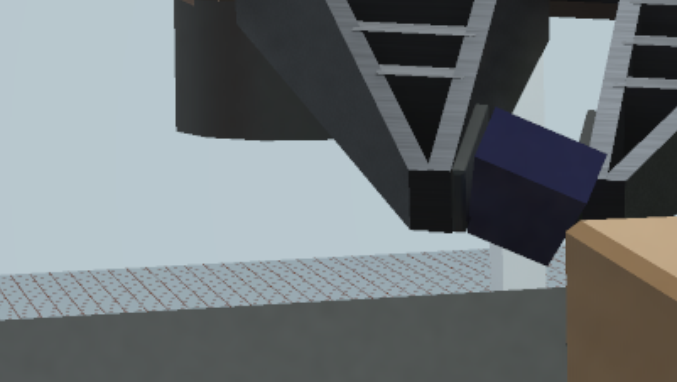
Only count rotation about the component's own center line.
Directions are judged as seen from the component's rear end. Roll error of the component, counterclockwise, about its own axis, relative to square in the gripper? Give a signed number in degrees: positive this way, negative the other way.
19.3

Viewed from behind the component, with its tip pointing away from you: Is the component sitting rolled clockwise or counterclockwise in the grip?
counterclockwise

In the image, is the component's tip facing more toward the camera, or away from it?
toward

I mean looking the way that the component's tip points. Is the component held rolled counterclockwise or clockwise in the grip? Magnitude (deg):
counterclockwise, 19.3°

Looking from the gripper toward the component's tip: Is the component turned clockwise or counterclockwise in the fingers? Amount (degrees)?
counterclockwise, 19.3°
